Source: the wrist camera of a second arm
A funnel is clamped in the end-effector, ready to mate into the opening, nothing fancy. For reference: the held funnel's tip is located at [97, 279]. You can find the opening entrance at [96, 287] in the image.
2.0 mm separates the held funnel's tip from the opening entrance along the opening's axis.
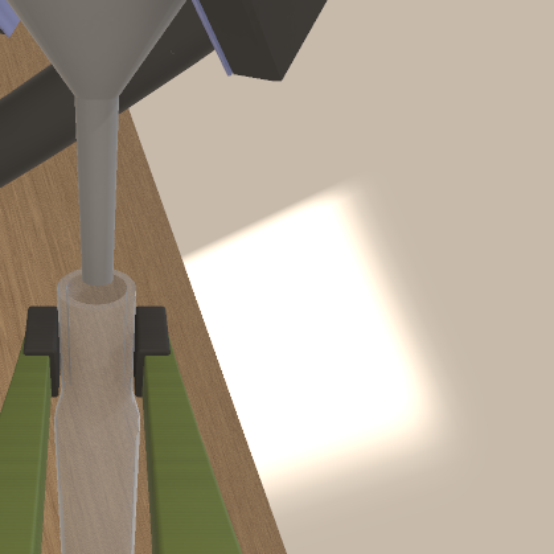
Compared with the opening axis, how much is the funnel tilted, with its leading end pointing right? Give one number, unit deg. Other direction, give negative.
0

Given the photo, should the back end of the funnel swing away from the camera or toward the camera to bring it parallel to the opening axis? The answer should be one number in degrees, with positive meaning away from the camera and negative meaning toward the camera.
-6

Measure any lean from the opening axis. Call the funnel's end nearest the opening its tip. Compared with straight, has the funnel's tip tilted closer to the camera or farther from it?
Closer to the camera.
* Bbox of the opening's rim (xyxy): [66, 271, 126, 304]
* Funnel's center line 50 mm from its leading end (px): [96, 17]
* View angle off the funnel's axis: 64 deg
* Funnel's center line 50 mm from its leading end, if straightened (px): [96, 22]
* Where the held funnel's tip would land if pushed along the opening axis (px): [97, 287]
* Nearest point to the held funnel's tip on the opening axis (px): [96, 279]
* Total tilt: 6 deg
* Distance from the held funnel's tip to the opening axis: 0.3 mm
